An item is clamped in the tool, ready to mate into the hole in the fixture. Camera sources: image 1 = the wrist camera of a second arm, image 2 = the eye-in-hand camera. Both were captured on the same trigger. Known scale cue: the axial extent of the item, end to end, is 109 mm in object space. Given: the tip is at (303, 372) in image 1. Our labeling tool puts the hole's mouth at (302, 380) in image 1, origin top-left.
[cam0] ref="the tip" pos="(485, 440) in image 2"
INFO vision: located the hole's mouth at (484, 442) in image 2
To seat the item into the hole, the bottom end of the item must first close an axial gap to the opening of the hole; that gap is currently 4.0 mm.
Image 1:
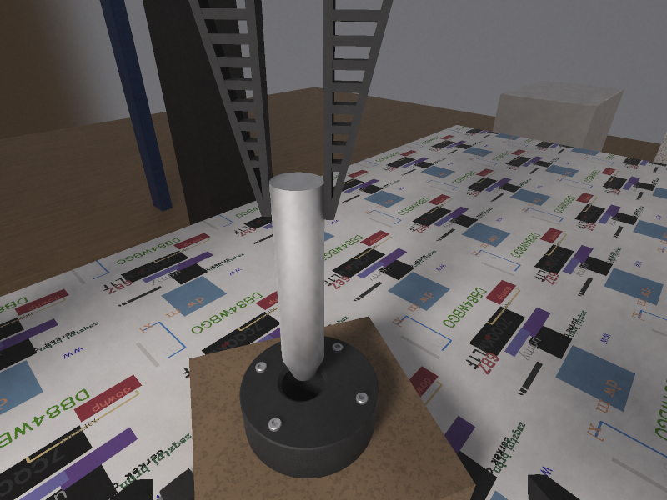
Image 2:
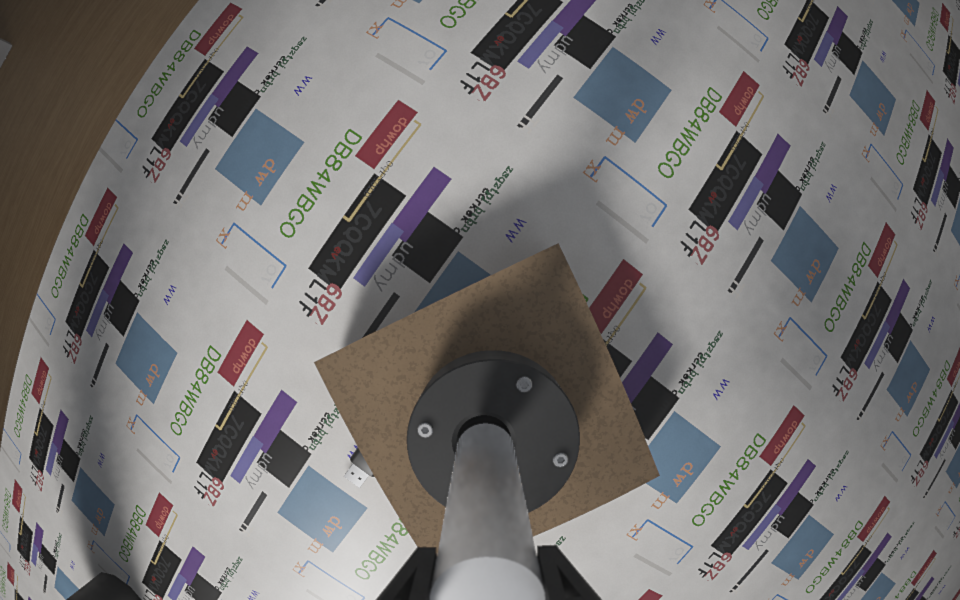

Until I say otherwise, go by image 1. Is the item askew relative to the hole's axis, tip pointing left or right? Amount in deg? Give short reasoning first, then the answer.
Tip at (303, 372)
50 mm back along its center line: (301, 298)
If it were straight, that would be at (300, 300)
The difference has a component of 1.0 px right
At about 2.09 px/mm, that's 1.0 / 2.09 = 0.5 mm
Its tail end leans asin(0.5 / 50) = 1° that way, so its tip points left
=> Left, 1 degree
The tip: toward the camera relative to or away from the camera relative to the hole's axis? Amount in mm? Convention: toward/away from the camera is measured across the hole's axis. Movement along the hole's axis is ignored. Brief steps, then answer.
Image 1: tip at (303, 372), hole at (302, 380)
Image 2: tip at (485, 440), hole at (484, 442)
Let g be the gap along the axis, d the offset away from image 1's camera, and s the offset to the right in image 1
s ≈ 1.0 mm
In image 1 it looks 4.2 mm out along the axis: 0.64 g + 0.77 d = 4.2
In image 2 it looks -0.8 mm out along the axis: 0.34 g - 0.92 d - 0.21 s = -0.8
Solving: g = 4.0 mm, d = 2.1 mm
=> Away, 2.1 mm
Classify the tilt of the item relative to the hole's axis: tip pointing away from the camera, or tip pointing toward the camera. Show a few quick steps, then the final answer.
If it were straight, the item would be seen about 41° from end-on
It's seen about 43° from end-on
Its tail end leans 43 - 41 = 2° away from the camera, so its tip points toward the camera
=> Toward
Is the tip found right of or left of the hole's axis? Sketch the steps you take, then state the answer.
Tip at (303, 372), hole at (302, 380)
Gap along the axis ≈ 4.0 mm
Pushed straight in, it lands at (304, 377)
Its miss has a component of 1.8 px right
Scale that way ≈ 1.83 px/mm
Offset = 1.8 / 1.83 = 1.0 mm
=> Right
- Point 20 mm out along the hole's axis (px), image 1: (301, 354)
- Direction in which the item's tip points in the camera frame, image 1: [-0.01, 0.87, 0.49]
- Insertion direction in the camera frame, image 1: [-0.01, 0.85, 0.52]
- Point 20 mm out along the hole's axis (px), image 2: (484, 460)
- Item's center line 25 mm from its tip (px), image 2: (485, 461)
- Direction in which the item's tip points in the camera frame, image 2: [0.01, -0.01, 1.00]
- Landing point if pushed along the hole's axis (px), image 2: (485, 437)
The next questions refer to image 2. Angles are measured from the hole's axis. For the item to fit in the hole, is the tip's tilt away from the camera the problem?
Yes
